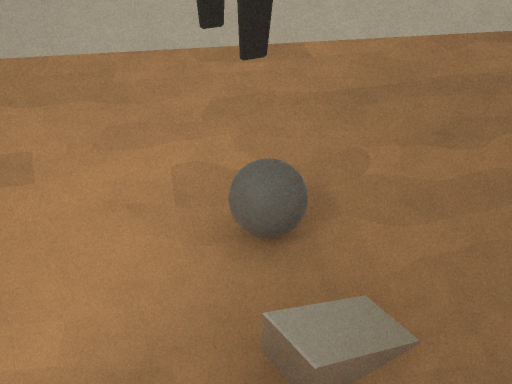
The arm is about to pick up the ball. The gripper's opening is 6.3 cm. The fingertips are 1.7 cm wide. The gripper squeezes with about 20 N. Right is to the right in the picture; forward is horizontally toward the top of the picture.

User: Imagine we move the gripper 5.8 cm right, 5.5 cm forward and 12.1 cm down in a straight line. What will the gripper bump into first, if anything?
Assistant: Nothing
